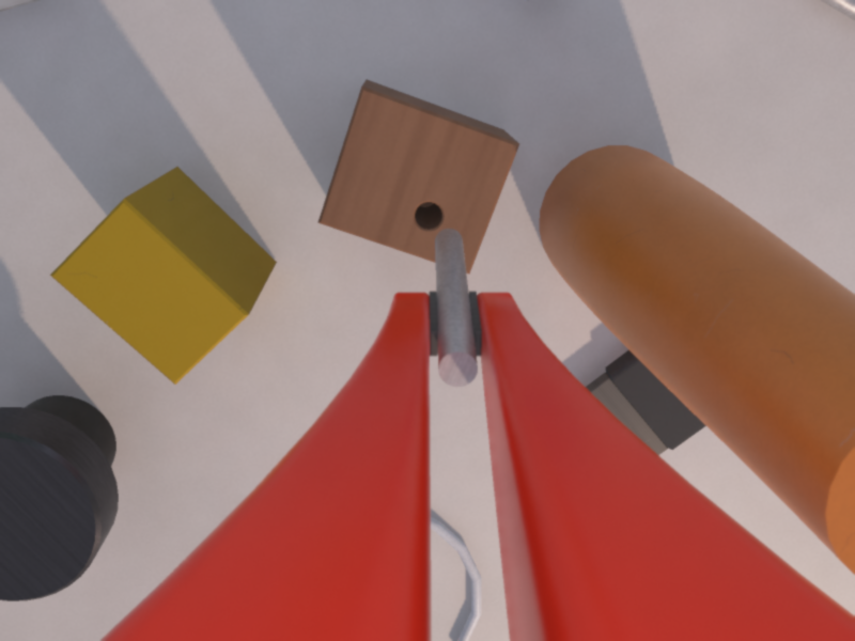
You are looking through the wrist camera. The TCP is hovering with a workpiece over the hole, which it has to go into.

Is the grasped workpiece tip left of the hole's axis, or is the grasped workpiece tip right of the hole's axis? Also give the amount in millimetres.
right, 3.4 mm

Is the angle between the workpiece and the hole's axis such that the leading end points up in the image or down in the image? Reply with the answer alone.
up

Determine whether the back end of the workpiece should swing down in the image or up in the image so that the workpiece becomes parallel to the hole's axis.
up

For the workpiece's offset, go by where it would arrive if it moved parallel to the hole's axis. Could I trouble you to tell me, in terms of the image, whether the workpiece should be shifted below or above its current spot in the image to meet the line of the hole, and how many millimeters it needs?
Above, 1.2 mm

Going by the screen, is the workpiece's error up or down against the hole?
The error is down on the screen.
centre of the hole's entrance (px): [428, 216]
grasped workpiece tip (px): [448, 241]
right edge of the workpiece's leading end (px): [462, 241]
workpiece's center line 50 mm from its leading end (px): [456, 349]
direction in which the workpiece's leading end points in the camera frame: [0.00, -0.41, 0.91]
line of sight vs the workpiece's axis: 19 degrees
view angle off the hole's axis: 12 degrees

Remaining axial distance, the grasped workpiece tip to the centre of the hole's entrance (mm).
Unclear from nearly end-on: roughly 9 to 29 mm. A side view would settle it.
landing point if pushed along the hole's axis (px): [443, 221]
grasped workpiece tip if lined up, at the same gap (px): [432, 236]
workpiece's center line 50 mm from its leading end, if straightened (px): [468, 320]
